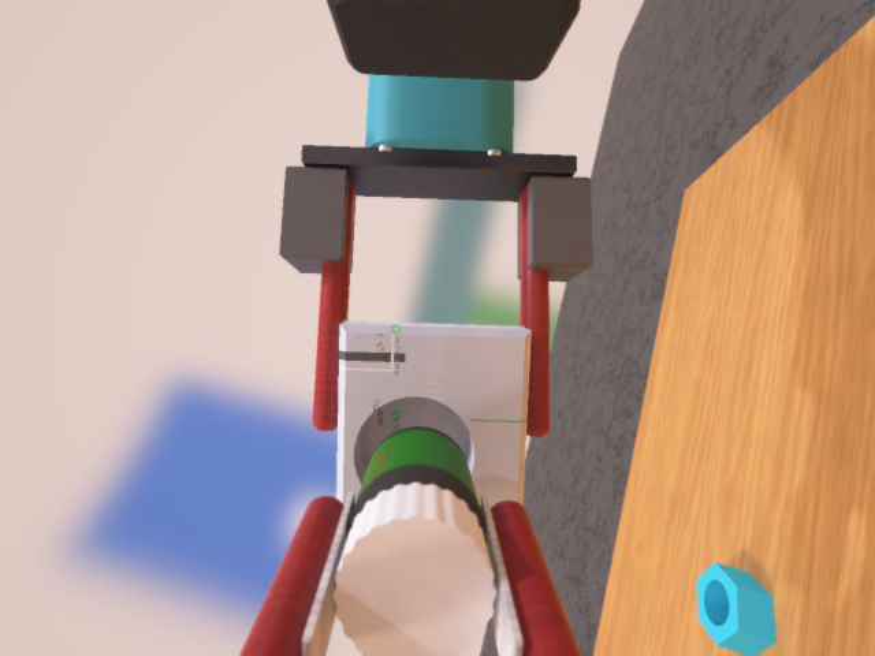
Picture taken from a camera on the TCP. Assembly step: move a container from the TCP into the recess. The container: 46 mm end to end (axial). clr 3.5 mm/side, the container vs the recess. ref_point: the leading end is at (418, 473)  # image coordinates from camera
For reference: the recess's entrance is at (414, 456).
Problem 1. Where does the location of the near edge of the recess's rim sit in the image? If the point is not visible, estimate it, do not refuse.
(416, 396)

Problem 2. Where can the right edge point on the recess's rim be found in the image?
(474, 458)

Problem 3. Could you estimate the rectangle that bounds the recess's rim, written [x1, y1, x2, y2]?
[354, 397, 474, 514]

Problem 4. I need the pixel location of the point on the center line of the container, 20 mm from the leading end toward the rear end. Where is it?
(417, 510)

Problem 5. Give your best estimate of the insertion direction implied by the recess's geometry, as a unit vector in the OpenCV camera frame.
[-0.02, -0.07, 1.00]

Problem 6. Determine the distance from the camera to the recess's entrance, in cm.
12.1 cm

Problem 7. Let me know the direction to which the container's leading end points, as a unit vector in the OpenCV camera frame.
[-0.02, -0.07, 1.00]

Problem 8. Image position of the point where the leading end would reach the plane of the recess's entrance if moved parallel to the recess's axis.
(418, 466)

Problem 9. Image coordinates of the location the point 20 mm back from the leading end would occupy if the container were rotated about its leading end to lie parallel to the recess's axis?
(417, 510)

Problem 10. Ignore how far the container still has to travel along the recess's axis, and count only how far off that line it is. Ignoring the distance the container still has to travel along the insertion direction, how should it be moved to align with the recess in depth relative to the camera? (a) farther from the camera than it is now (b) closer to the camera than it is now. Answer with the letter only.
b

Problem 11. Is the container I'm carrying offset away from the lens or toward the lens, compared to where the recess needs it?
It's offset away from the lens.

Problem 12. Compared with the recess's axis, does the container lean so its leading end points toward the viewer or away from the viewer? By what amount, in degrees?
0 deg
